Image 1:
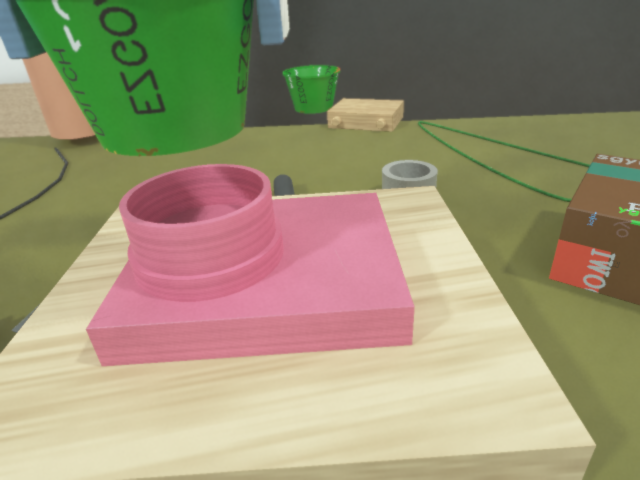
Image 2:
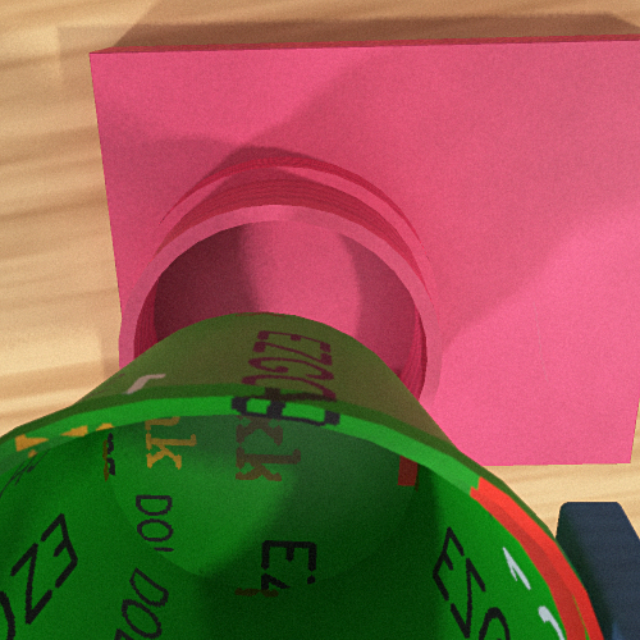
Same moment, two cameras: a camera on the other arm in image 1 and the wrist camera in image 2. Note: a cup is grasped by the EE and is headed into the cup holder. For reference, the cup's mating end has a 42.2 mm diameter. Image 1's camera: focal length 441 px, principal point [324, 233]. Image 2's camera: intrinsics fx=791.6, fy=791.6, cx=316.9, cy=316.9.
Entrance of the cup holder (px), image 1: [196, 191]
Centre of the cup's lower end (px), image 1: [175, 131]
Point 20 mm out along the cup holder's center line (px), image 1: [184, 134]
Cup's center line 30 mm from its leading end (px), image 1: [151, 24]
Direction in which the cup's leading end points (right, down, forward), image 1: [0.05, 0.86, 0.51]
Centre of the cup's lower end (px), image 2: [263, 461]
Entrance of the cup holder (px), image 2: [280, 363]
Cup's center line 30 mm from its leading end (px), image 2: [242, 632]
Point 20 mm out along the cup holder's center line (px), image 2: [273, 428]
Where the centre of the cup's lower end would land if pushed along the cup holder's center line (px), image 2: [272, 384]
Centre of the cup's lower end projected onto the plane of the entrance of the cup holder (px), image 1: [190, 196]
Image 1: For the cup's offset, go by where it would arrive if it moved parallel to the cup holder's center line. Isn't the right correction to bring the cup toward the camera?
No
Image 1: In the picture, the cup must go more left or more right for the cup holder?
More right
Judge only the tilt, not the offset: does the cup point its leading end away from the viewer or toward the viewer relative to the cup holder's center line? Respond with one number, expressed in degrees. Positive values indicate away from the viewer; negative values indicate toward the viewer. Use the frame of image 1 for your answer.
0
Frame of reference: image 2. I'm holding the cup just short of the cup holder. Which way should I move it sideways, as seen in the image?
Right.
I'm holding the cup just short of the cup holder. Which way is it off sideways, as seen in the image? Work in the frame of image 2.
Left.
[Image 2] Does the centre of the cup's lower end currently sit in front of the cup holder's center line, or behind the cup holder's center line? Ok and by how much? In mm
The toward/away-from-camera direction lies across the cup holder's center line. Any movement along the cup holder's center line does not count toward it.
Behind, 3.9 mm
